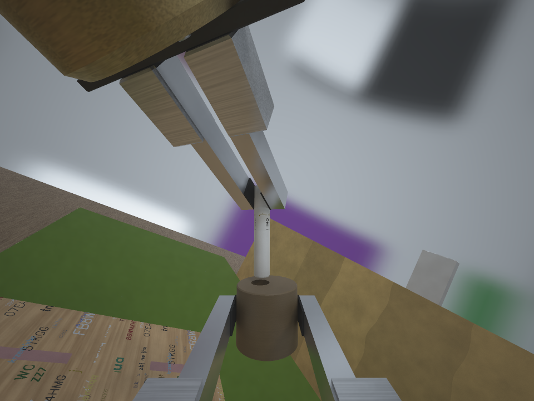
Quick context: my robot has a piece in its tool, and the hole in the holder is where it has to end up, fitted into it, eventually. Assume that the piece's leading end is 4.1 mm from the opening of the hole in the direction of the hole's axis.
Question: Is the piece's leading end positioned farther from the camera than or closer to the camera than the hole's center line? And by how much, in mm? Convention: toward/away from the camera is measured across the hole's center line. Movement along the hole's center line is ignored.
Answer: Hard to tell from this view: probably between 0 mm and 11 mm farther. I'd look again from closer, or from another side.

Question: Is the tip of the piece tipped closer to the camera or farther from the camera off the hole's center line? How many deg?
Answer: 0°
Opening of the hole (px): (260, 282)
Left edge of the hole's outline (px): (251, 282)
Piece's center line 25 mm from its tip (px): (261, 243)
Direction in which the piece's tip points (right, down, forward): [0.00, 0.99, -0.10]
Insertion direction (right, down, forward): [0.00, 1.00, -0.10]
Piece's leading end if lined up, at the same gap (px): (260, 276)
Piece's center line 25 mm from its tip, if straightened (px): (261, 243)
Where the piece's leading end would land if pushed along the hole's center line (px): (261, 281)
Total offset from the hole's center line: 3 mm
